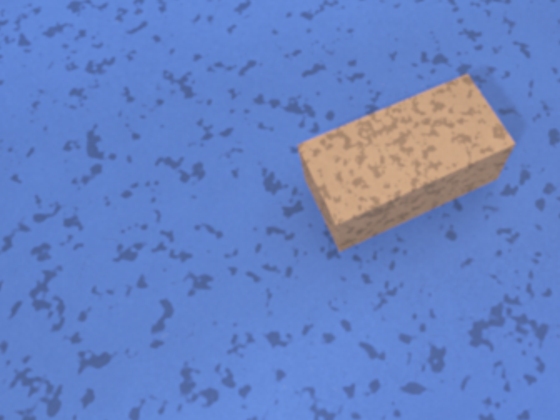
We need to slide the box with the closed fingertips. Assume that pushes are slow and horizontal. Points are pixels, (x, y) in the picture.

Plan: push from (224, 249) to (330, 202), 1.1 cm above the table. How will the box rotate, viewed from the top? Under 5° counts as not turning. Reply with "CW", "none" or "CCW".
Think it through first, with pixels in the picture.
In the picture, it goes mostly right.
The center of mass is at (403, 163). Projected to the push's height, it's at (402, 170).
The push's line passes through the center of mass.
Pushing right, through the center of mass, slides it with almost no turn.
Answer: none
